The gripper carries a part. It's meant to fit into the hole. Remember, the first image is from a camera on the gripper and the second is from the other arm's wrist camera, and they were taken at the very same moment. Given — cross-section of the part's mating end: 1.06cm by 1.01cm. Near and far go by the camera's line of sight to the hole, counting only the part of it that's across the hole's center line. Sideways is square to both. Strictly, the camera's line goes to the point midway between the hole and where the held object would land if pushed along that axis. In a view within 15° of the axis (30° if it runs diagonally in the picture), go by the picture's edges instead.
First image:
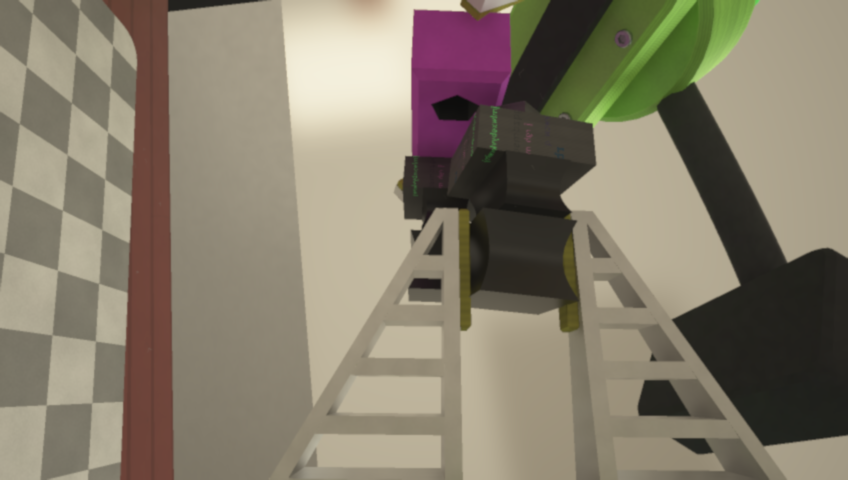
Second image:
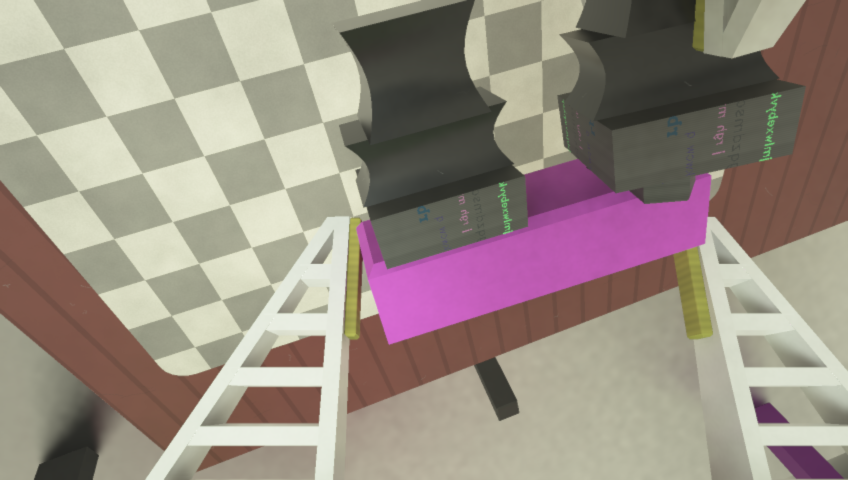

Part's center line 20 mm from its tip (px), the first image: (514, 197)
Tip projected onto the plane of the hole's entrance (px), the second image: (661, 193)
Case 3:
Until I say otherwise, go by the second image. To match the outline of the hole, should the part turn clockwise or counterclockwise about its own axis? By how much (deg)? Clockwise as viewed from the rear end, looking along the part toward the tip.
9.1° counterclockwise
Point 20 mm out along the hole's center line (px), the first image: (453, 192)
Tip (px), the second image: (661, 191)
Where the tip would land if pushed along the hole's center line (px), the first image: (515, 112)
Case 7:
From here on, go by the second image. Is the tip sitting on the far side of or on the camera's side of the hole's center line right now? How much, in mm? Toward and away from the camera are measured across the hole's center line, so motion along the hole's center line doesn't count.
11.4 mm to the camera's side
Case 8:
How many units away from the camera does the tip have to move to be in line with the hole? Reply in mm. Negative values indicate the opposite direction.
11.4
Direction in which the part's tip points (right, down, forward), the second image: [0.21, 0.86, 0.46]
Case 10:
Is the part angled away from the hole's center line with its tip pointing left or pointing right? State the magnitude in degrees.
1.3° right
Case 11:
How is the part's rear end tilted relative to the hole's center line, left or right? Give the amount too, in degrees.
1.3° left
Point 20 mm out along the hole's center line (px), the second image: (616, 58)
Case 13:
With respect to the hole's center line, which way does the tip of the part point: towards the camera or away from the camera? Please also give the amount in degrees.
1.9° towards
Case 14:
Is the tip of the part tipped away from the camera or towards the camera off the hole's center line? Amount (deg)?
1.9° towards
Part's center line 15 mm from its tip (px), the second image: (662, 101)
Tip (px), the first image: (516, 113)
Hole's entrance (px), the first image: (455, 109)
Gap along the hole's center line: 0.3 mm
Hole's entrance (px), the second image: (617, 166)
